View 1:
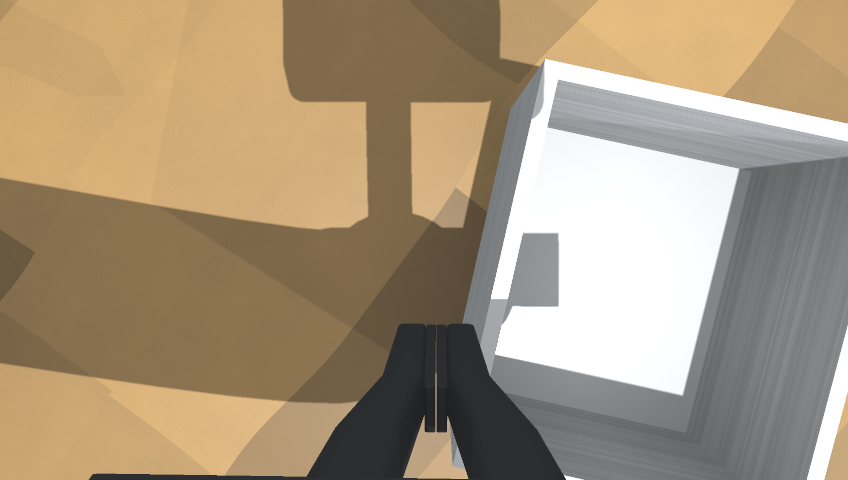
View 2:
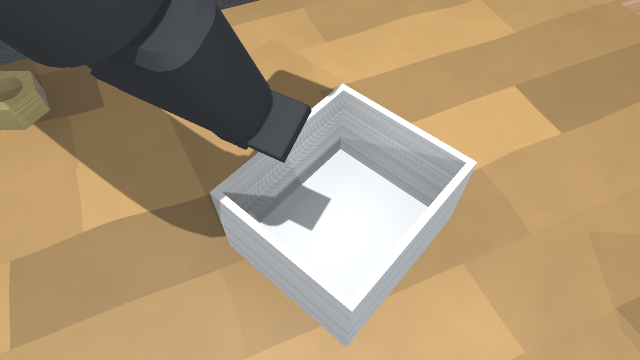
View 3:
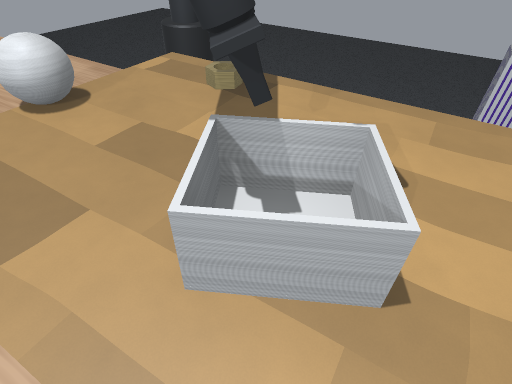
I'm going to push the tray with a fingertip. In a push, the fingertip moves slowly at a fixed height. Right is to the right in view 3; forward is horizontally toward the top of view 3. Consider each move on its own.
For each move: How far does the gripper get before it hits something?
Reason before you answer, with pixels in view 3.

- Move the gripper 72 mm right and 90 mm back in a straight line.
Path of the gripper's tip: [261, 97] to [441, 191]
Height above the table: 65 mm to 65 mm
Nothing is in the way.
Answer: All the way

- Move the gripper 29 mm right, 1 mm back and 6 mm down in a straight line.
Path of the gripper's tip: [261, 97] to [307, 108]
Height above the table: 65 mm to 58 mm
Nothing is in the way.
Answer: All the way
